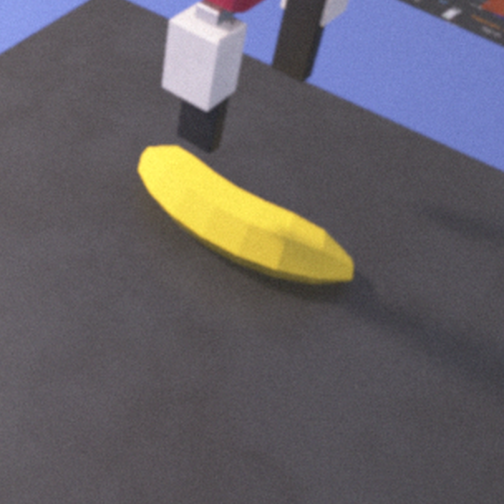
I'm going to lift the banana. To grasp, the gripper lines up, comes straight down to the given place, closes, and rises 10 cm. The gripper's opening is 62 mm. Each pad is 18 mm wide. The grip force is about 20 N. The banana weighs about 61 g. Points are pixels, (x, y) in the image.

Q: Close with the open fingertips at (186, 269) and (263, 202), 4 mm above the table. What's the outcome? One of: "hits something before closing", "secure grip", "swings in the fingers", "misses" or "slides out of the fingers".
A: secure grip
